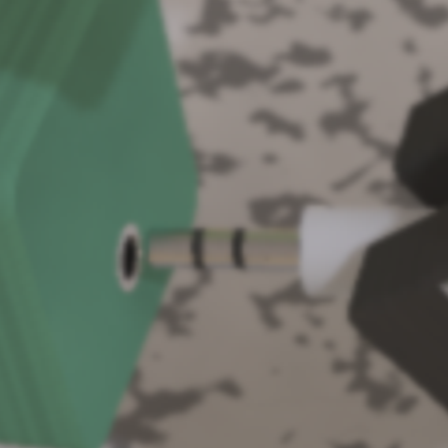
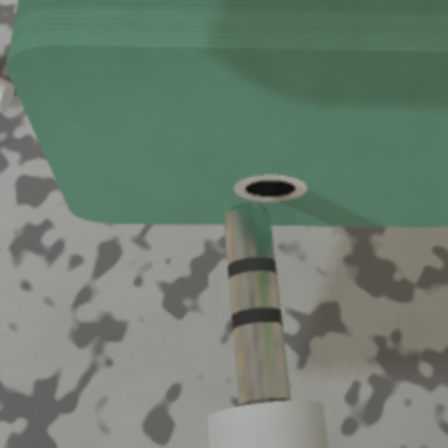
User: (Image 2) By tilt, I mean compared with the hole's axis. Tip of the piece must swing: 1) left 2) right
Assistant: 2
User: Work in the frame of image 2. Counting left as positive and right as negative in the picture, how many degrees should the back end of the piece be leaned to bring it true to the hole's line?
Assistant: 6°
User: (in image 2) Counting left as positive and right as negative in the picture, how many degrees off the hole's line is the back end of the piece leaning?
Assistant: -6°
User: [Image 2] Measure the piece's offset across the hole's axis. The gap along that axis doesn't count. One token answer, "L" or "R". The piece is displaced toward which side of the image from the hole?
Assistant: L
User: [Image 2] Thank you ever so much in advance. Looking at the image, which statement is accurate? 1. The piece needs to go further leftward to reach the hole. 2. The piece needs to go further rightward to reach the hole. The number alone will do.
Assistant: 2
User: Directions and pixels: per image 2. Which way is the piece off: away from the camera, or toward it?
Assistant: toward
